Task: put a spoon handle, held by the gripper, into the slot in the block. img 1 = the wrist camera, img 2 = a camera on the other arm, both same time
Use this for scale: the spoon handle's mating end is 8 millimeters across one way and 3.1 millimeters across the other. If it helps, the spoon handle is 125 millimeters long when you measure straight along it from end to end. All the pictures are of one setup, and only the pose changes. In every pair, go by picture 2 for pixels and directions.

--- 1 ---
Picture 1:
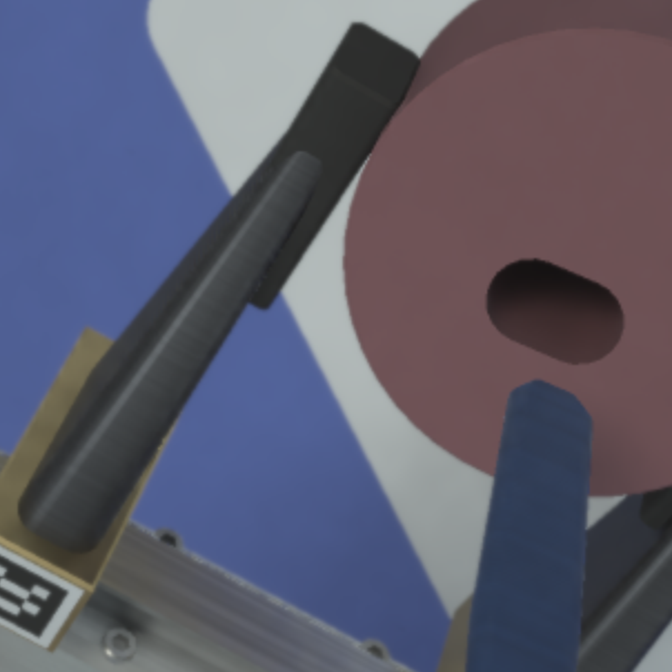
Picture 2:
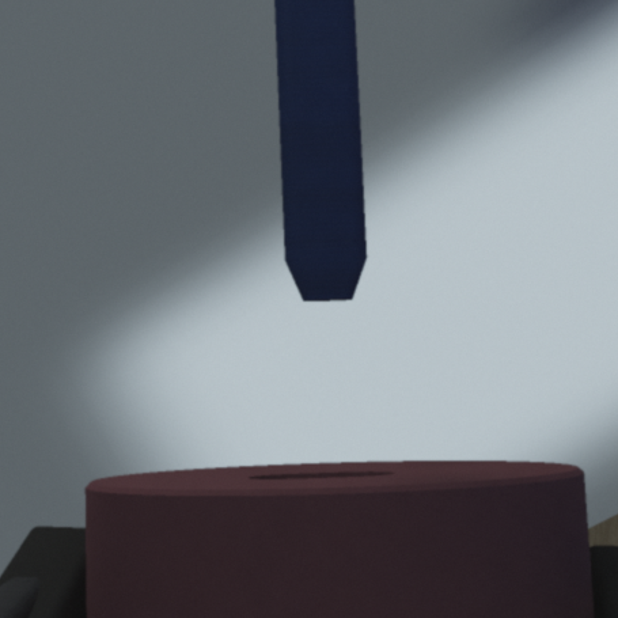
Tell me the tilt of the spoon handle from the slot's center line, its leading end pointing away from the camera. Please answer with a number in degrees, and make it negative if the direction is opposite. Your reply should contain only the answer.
0
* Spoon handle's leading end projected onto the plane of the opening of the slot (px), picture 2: (334,475)
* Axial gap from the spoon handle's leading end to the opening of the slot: 17 mm

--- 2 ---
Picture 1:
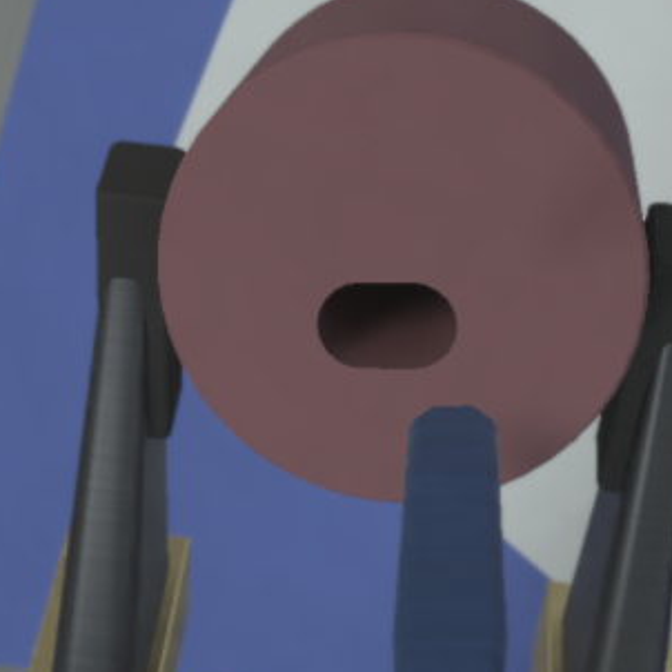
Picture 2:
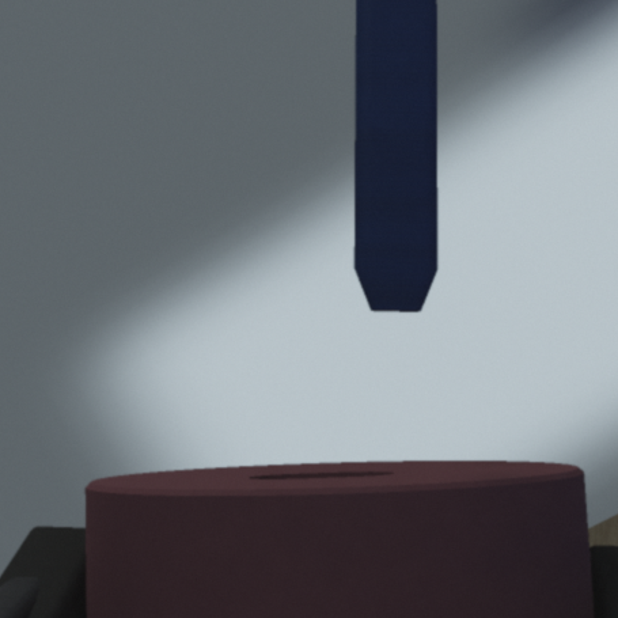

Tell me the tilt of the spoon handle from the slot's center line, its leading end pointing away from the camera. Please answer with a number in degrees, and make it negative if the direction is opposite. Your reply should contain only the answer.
0
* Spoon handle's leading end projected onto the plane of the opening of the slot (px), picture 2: (403,474)
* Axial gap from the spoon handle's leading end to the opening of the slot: 15 mm

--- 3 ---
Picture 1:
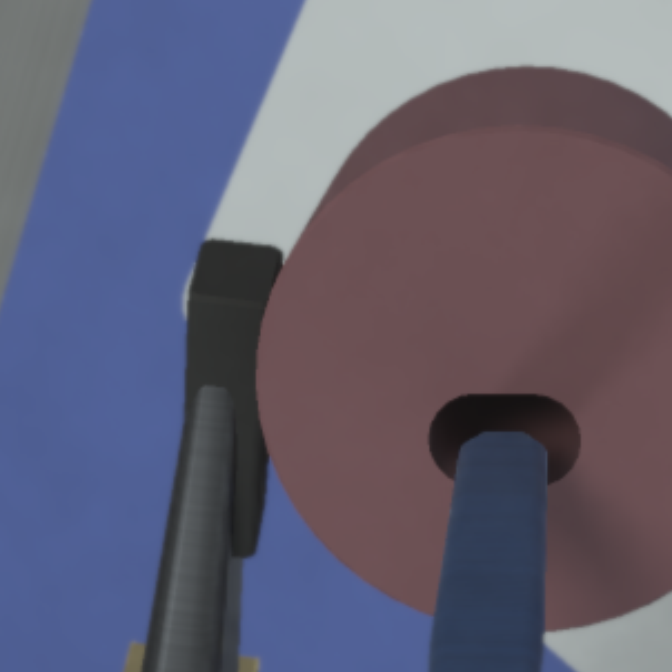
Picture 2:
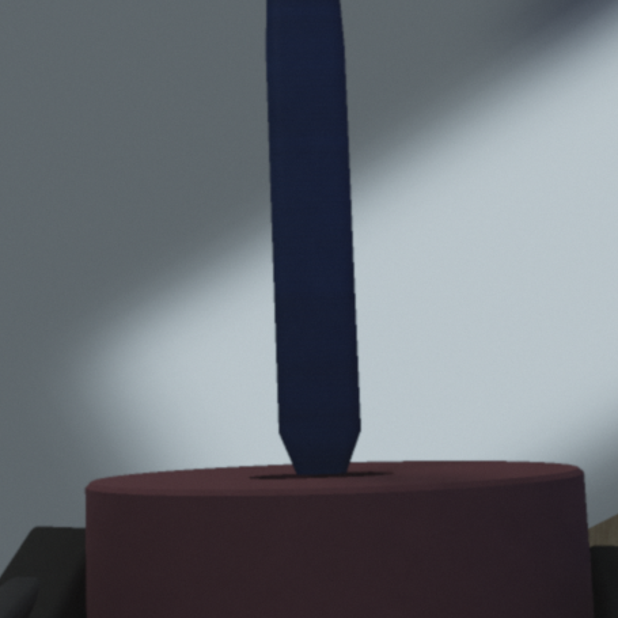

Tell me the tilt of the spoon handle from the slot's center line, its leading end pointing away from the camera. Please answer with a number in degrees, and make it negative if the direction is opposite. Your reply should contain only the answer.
0
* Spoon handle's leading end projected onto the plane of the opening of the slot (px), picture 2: (321,475)
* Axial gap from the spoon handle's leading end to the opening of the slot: 0 mm

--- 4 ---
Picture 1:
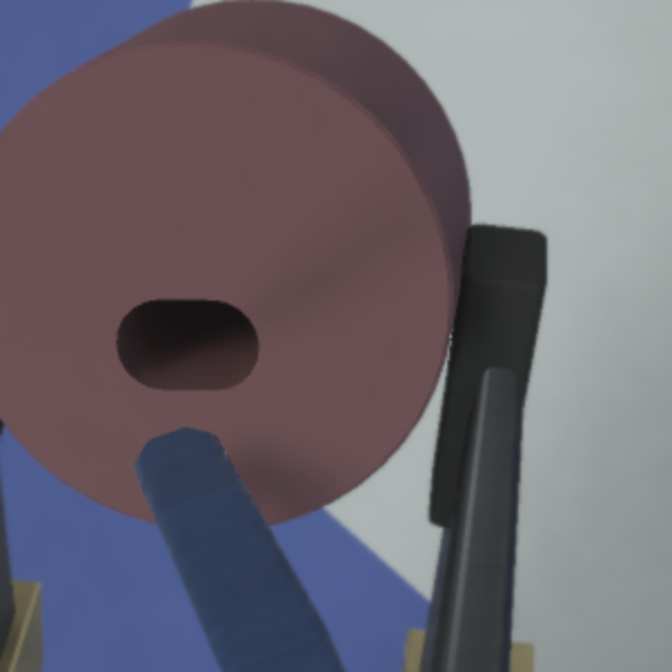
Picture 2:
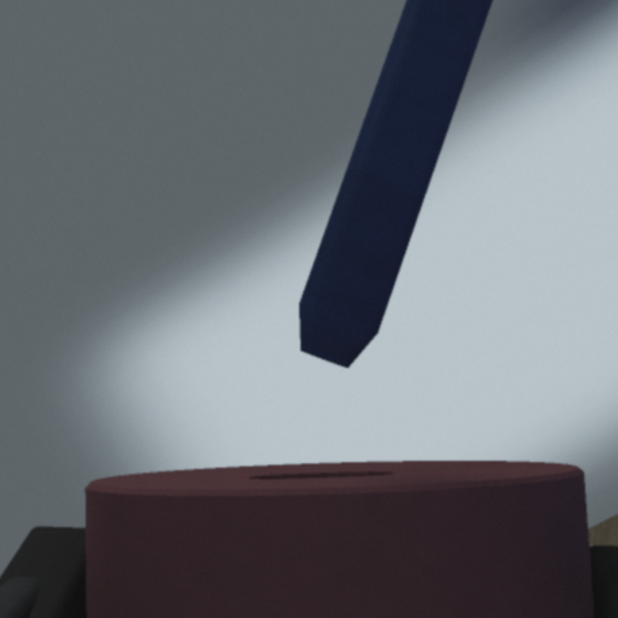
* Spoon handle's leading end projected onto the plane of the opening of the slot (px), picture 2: (329,478)
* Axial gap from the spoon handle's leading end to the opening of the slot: 11 mm

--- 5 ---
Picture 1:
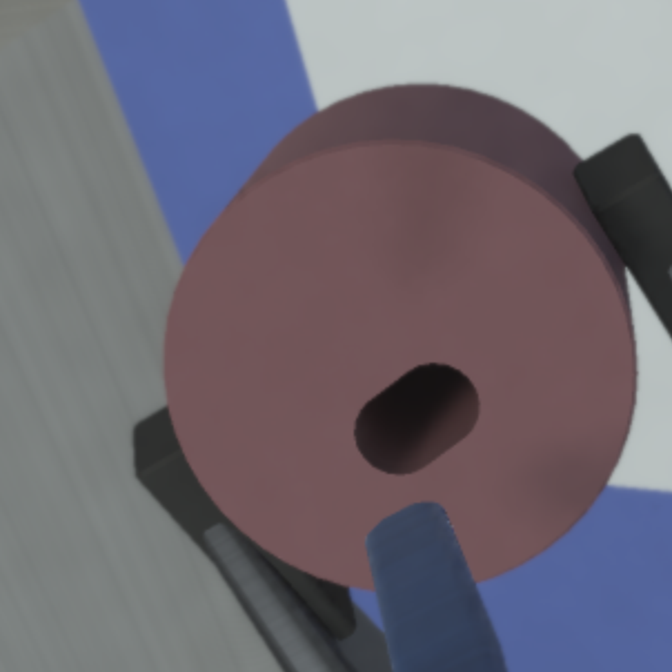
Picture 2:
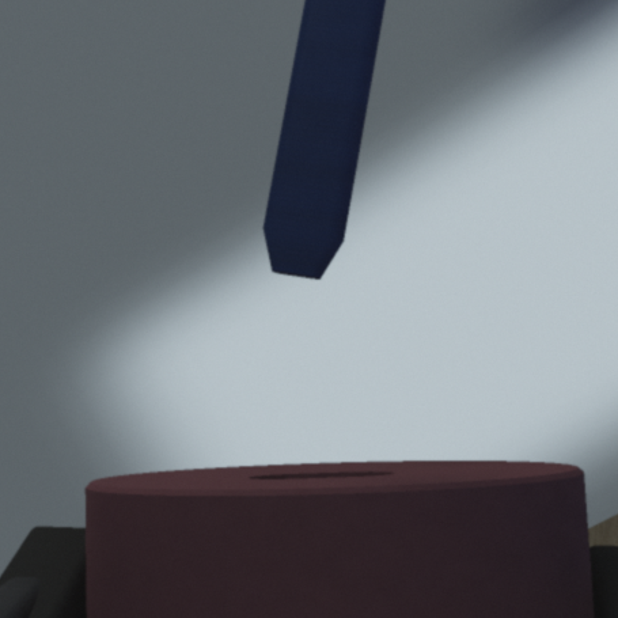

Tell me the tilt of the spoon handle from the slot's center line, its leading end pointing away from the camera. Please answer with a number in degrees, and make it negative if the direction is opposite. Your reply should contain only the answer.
-1
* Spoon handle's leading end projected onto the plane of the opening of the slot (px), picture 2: (303,477)
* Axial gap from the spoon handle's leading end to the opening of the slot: 19 mm

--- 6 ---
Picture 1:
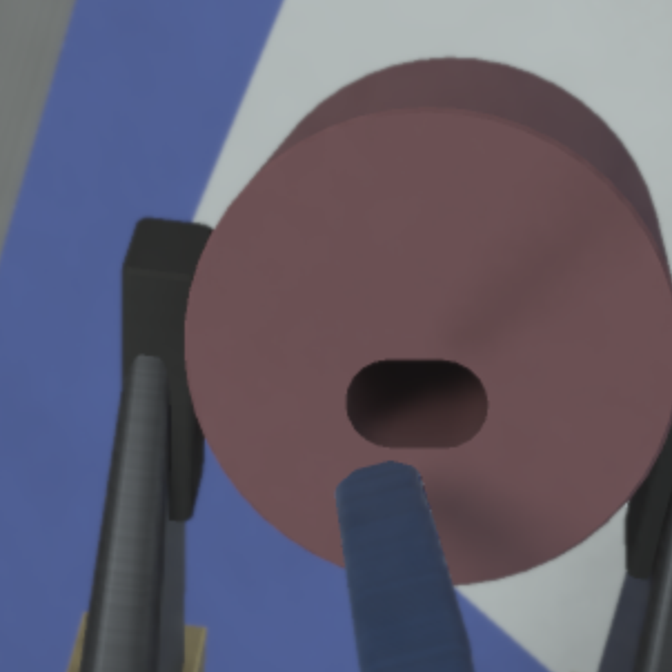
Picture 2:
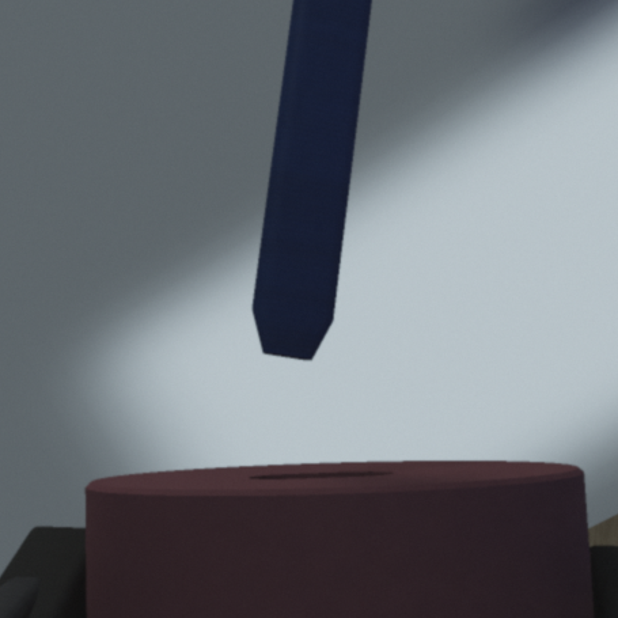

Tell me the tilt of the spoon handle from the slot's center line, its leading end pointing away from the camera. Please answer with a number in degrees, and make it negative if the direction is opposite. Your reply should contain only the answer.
-3
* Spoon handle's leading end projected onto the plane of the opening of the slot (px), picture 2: (291,478)
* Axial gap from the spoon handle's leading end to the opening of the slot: 11 mm
